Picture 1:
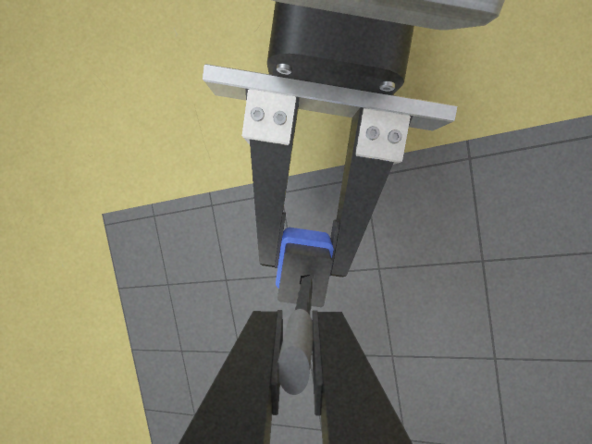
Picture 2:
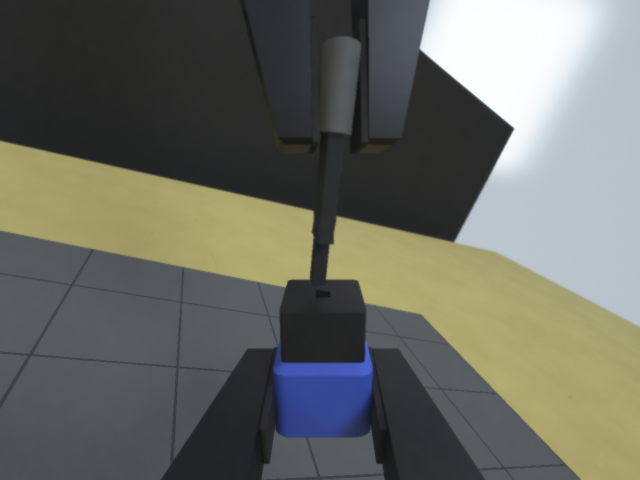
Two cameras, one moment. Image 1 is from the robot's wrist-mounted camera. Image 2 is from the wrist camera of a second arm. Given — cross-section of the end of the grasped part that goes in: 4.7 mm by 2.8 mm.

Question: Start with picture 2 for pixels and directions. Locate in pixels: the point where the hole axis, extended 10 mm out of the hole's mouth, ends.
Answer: (323, 247)
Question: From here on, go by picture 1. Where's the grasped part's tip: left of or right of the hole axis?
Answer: right
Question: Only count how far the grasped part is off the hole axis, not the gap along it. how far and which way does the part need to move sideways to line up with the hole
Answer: 1.4 mm left
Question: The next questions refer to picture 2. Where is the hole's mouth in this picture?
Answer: (323, 294)
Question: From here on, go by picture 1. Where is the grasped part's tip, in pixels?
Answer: (308, 281)
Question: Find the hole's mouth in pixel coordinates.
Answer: (304, 280)
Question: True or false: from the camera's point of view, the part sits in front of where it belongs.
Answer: True
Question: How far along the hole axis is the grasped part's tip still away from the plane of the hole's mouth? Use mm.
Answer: 3.1 mm
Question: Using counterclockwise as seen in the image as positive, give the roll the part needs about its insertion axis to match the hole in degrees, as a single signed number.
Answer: -8
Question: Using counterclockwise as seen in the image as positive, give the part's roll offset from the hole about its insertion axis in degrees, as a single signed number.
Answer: 8
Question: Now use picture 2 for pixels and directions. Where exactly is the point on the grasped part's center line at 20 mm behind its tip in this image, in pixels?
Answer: (327, 183)
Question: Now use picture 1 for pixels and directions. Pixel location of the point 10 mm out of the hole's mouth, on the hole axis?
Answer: (304, 294)
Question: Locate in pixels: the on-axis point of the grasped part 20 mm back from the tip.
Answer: (303, 311)
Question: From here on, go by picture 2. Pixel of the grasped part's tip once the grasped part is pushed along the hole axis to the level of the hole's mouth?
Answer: (317, 296)
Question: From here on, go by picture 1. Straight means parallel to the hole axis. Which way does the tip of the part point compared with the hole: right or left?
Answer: Right
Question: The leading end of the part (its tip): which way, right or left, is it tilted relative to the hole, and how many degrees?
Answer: Right, 6°
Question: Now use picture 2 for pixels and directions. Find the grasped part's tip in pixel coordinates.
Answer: (317, 282)
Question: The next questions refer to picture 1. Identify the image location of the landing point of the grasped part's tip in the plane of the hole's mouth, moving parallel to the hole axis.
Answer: (308, 277)
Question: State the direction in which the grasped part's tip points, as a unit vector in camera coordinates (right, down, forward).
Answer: [0.10, -0.25, 0.96]
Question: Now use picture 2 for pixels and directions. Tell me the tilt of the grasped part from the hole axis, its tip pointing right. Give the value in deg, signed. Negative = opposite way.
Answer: -6
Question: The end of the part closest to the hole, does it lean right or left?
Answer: It leans left.
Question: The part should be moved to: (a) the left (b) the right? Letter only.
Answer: b
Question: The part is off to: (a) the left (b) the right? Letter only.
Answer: a
